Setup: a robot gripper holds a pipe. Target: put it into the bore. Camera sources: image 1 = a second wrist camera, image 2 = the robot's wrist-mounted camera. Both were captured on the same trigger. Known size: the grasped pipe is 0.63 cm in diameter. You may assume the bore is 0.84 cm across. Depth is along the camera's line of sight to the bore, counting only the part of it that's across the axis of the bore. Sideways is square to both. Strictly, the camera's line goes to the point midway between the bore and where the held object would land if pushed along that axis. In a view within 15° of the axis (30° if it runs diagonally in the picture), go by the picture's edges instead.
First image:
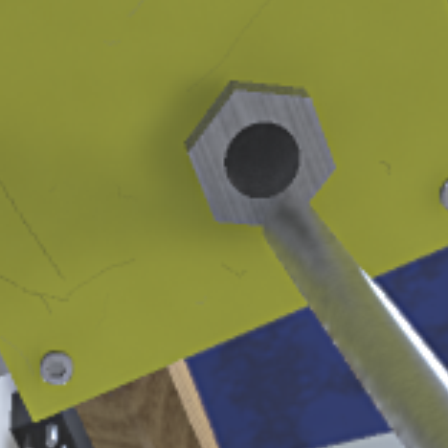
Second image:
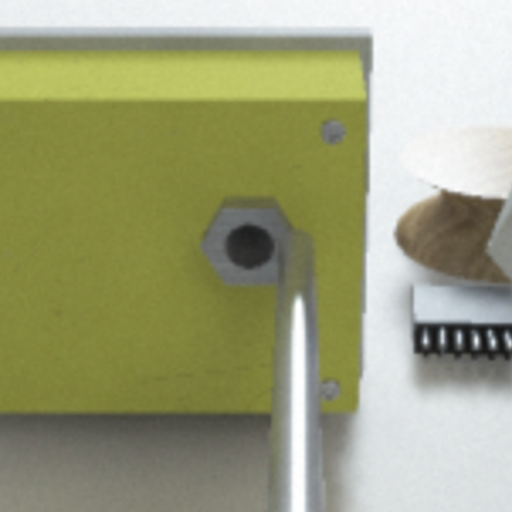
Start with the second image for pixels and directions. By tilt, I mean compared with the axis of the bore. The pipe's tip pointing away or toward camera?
away

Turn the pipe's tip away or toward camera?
toward

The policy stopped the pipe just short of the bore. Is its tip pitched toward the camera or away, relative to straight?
Its tip is pitched away from the camera.

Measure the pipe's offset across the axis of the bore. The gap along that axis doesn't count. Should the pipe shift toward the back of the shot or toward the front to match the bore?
Toward the back

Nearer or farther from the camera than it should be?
nearer

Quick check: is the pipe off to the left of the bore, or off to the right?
It's off to the right.

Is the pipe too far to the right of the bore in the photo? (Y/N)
Y
